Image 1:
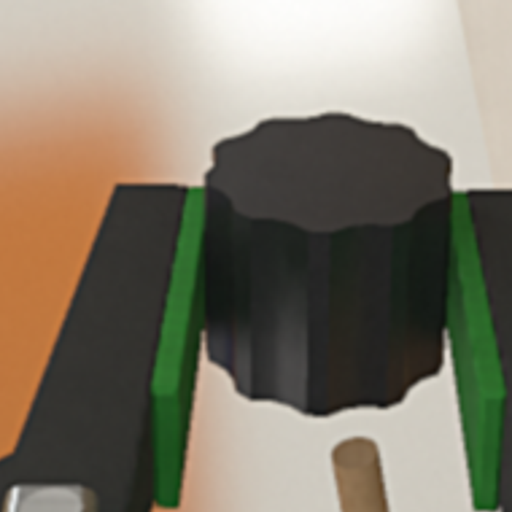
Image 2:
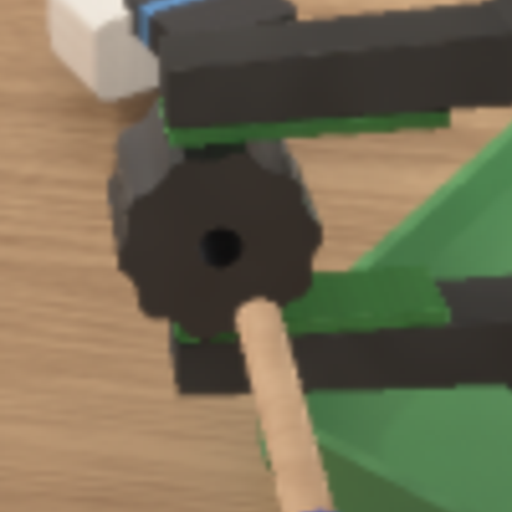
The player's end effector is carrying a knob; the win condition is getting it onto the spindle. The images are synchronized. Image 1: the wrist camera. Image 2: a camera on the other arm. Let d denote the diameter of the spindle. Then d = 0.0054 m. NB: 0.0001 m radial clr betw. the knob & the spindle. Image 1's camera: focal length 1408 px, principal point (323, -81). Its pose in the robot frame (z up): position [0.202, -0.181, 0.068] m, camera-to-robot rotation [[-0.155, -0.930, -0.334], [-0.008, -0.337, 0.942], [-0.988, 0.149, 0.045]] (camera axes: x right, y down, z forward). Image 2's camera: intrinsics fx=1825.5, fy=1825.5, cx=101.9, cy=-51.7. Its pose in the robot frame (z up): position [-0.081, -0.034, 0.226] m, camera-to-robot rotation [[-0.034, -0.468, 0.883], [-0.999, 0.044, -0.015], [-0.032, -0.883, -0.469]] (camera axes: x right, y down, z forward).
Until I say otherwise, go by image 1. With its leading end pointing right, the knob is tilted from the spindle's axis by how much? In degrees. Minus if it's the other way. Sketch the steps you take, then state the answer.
Leading end at (326, 340)
20 mm back along its center line: (329, 177)
If it were straight, that would be at (297, 177)
The difference has a component of 31.8 px right
At about 9.44 px/mm, that's 31.8 / 9.44 = 3.4 mm
Its back end leans asin(3.4 / 20) = 10° that way, so its leading end points left
=> -10
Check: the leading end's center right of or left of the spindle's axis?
left
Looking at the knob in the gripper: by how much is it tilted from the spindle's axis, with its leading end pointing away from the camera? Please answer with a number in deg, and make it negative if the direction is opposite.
2
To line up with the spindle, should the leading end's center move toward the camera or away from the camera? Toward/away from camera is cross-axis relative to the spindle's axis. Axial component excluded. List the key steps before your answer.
Image 1: leading end at (326, 340), spindle at (354, 452)
Image 2: leading end at (220, 248), spindle at (258, 317)
Let g be the gap along the axis, d the offset away from image 1's camera, and s the offset to the right in image 1
s ≈ -0.9 mm
In image 1 it looks 11.9 mm out along the axis: 0.8 g + 0.6 d = 11.9
In image 2 it looks -2.5 mm across the axis (right is positive): -0.95 d - 0.3 s = -2.5
Solving: g = 12.7 mm, d = 2.9 mm
=> toward
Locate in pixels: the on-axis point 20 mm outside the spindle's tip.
(326, 295)
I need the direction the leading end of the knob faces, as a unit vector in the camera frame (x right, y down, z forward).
[-0.02, 0.95, 0.30]
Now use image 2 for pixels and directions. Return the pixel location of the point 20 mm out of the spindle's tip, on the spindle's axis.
(233, 220)
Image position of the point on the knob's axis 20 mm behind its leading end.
(202, 181)
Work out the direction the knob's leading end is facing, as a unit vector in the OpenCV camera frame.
[0.06, 0.31, -0.95]
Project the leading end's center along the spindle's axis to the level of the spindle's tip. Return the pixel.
(235, 311)
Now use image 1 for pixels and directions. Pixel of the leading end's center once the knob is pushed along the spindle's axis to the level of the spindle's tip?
(343, 437)
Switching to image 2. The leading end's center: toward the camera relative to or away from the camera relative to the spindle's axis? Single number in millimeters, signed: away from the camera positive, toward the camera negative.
-1.7
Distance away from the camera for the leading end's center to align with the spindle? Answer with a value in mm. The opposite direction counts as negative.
1.7
